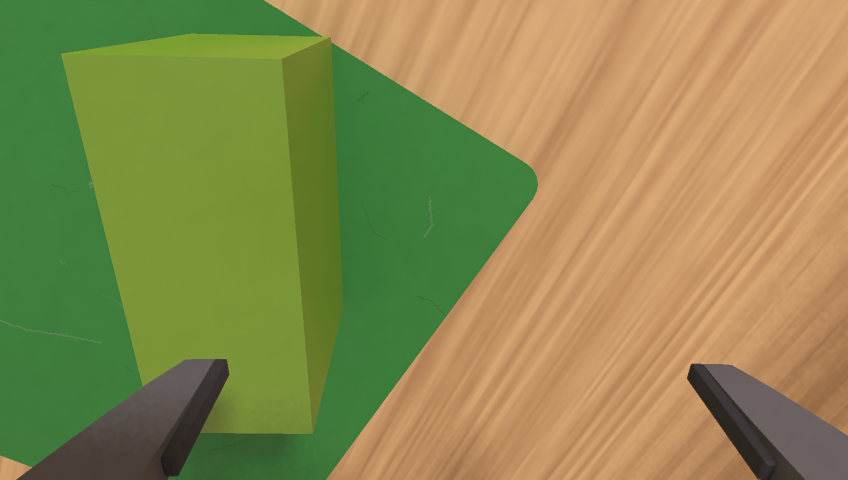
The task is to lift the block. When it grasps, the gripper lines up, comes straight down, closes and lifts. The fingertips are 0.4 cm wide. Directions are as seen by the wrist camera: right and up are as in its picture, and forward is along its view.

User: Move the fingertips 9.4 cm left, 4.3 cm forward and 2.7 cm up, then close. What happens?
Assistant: A finger hits the block on the way in.
